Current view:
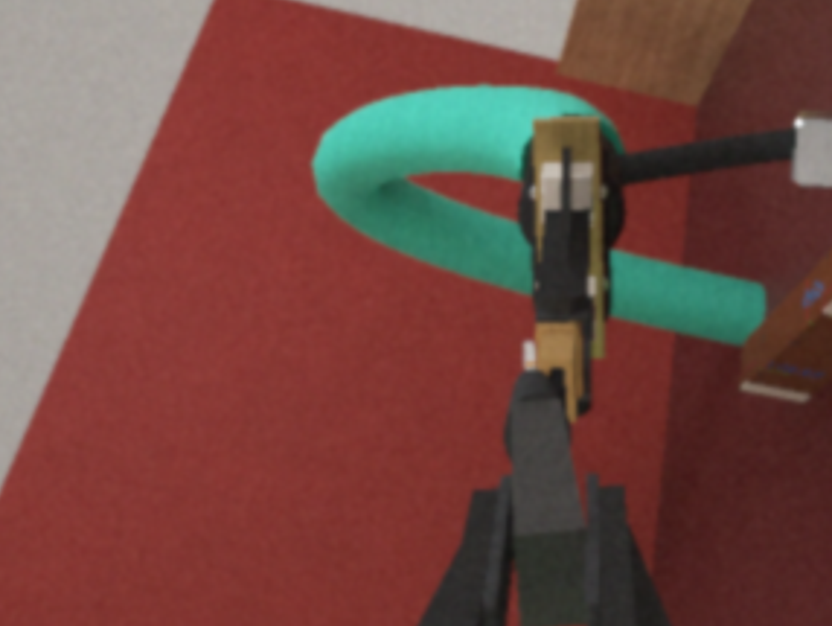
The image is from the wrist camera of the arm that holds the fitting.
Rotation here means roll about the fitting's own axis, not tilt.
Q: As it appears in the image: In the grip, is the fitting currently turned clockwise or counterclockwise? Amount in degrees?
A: 0 degrees
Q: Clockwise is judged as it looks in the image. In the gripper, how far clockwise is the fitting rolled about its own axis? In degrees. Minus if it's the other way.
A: 0
